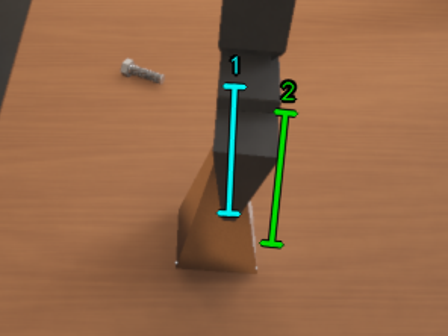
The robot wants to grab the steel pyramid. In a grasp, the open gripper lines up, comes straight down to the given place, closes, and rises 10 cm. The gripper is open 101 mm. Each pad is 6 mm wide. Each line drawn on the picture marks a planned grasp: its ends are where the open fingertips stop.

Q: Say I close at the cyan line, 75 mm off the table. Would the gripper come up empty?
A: No
